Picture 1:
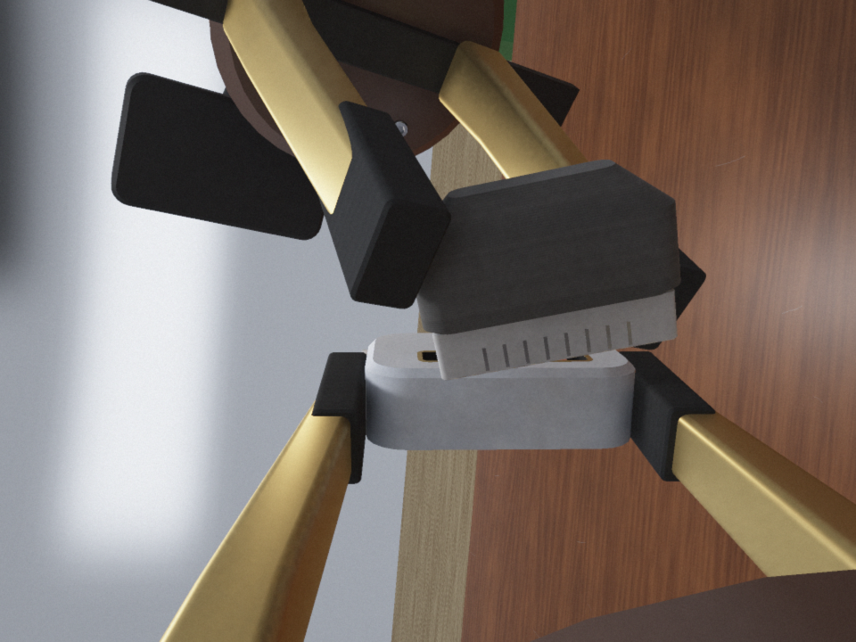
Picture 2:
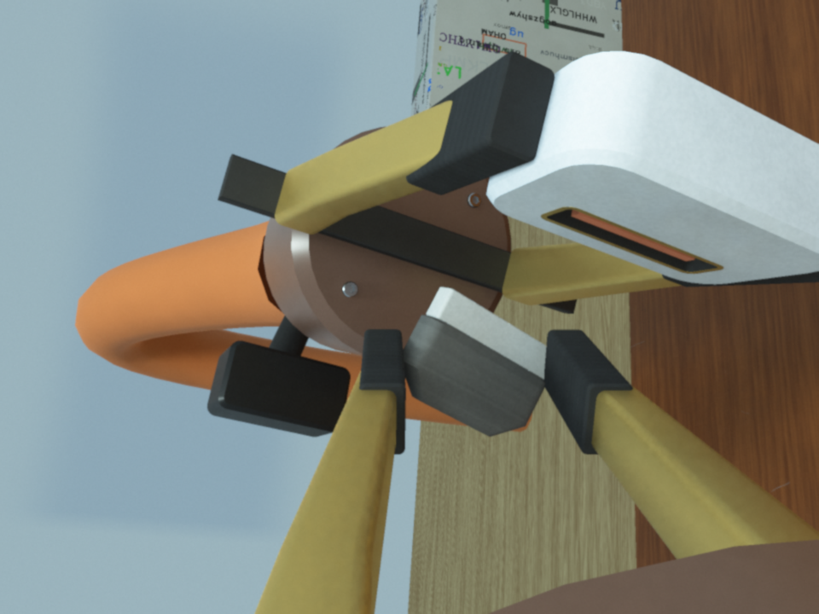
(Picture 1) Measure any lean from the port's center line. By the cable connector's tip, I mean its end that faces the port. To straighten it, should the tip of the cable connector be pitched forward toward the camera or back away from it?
The tip should be pitched forward toward the camera.

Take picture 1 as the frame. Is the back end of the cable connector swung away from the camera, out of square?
No

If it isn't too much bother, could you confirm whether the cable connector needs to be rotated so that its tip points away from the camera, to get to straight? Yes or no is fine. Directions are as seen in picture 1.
No

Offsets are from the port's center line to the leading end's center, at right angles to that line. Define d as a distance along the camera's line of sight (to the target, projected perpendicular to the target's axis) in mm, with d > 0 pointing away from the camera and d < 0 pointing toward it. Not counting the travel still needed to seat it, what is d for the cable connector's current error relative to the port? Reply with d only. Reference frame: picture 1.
-40

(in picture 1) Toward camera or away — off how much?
40 mm toward the camera.

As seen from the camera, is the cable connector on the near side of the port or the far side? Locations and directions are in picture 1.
near

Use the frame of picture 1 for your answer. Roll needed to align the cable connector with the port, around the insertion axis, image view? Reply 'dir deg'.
ccw 3

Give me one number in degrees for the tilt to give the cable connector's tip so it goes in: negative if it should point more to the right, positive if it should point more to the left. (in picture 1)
+10°

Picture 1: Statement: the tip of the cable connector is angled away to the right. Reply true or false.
true

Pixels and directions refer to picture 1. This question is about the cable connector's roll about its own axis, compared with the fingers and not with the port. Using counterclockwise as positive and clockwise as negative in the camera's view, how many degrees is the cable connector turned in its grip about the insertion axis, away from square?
-23°

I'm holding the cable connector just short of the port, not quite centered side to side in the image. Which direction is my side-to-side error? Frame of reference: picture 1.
Rightward.

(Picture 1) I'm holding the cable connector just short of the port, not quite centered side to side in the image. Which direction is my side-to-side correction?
Leftward.
